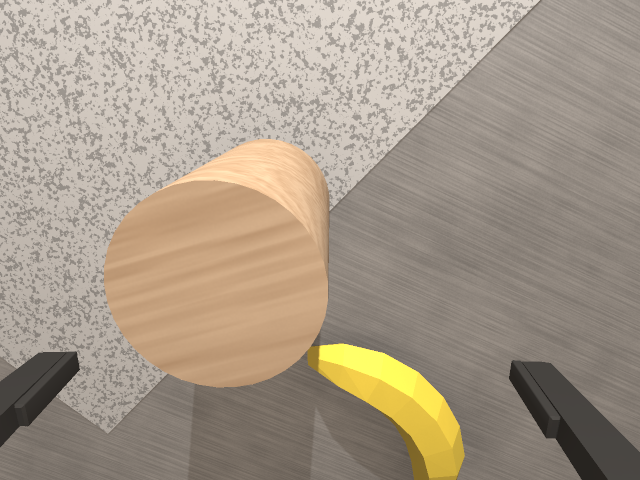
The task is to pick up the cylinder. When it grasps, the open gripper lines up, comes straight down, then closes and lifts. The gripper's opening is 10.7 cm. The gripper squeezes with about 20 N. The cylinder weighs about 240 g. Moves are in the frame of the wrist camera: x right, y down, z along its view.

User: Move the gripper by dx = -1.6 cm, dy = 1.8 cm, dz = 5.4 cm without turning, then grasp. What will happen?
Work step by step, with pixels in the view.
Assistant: Open fingertips: [113, 369] and [404, 375]
Their height above the table: 9.4 cm
Way in: clear.
Between the pads: nothing. They close 0.7 cm to the side of it.
Answer: The fingers miss it, and close on air.
